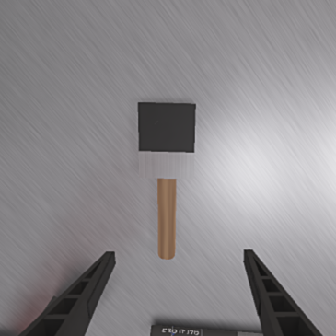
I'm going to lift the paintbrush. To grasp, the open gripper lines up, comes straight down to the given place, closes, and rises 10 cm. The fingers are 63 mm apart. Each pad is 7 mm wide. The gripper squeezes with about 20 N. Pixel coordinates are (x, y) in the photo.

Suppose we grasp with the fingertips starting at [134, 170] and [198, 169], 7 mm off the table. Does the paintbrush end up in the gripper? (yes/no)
yes
